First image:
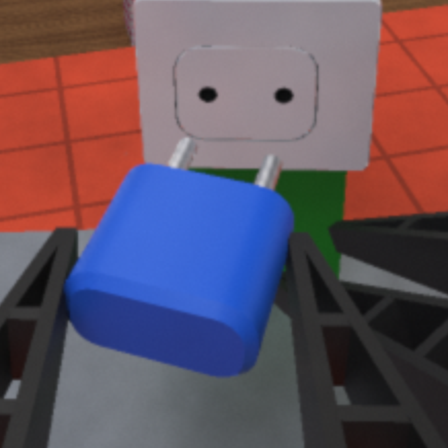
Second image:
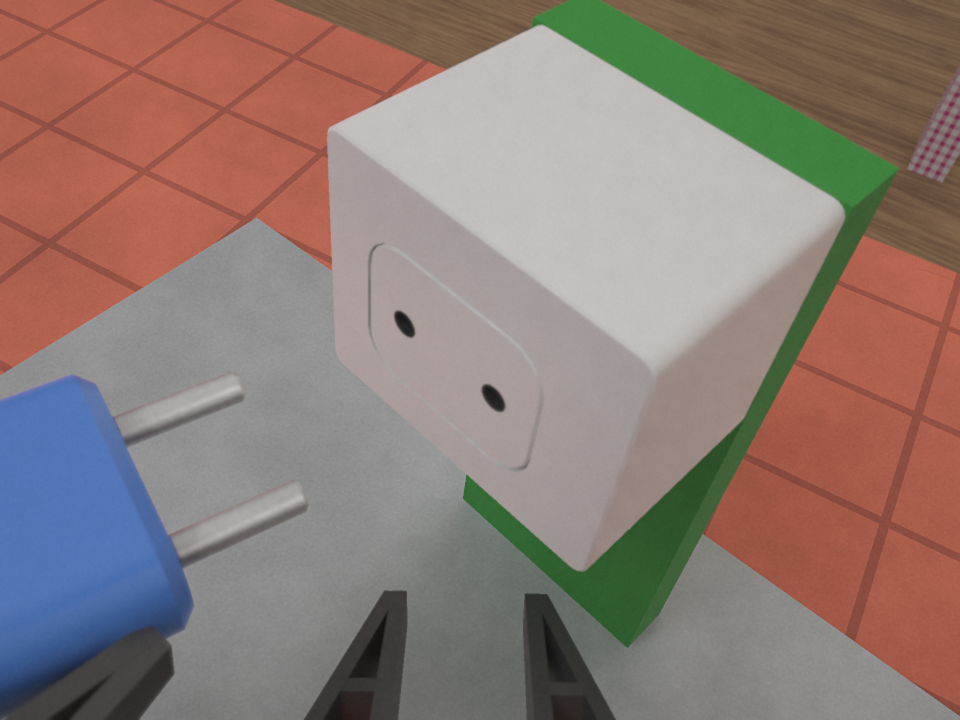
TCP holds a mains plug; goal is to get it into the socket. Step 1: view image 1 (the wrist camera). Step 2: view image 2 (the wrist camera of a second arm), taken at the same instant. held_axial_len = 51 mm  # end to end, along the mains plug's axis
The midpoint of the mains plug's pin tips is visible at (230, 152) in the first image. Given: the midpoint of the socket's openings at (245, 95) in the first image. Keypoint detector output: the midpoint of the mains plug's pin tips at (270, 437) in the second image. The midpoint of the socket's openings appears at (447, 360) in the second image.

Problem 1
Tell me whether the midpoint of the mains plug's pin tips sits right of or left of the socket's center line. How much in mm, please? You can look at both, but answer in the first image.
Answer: left, 3.1 mm

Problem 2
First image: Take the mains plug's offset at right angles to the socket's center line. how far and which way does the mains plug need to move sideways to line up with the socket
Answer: 3.1 mm right

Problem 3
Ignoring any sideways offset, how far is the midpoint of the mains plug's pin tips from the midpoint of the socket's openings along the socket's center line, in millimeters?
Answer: 29.9 mm

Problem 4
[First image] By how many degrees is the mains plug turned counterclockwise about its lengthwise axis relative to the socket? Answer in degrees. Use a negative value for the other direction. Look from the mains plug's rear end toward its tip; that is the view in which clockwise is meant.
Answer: -2.6

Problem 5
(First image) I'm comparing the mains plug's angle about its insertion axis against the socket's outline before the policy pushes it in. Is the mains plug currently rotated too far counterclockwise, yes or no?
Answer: No.

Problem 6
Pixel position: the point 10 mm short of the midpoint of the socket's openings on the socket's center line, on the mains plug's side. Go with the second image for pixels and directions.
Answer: (397, 395)

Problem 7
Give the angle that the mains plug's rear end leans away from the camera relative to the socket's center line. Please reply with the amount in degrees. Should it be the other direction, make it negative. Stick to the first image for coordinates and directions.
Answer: 0.1

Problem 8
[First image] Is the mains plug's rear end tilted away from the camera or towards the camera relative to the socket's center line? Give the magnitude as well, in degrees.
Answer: away, 0.1 degrees

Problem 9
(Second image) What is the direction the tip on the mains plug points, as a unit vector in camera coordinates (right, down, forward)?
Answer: [0.84, -0.36, 0.41]

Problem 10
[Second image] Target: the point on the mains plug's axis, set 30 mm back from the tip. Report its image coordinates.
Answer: (32, 537)

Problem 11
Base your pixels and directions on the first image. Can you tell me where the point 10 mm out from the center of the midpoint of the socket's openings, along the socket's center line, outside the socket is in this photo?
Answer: (245, 118)

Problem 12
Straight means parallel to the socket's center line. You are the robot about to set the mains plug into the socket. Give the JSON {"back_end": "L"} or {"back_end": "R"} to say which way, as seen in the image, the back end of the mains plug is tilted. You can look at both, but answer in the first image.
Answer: {"back_end": "L"}

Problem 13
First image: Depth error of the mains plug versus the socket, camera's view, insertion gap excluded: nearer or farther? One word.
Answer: nearer

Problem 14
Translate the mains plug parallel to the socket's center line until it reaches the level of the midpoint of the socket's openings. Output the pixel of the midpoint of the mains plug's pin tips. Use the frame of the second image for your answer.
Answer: (436, 325)

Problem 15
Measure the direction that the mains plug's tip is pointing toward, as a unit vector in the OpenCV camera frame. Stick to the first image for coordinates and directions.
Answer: [0.29, -0.47, 0.83]

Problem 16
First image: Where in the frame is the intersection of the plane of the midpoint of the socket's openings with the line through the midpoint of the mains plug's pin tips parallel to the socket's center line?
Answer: (234, 77)

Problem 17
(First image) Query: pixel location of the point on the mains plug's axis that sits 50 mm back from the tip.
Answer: (156, 328)
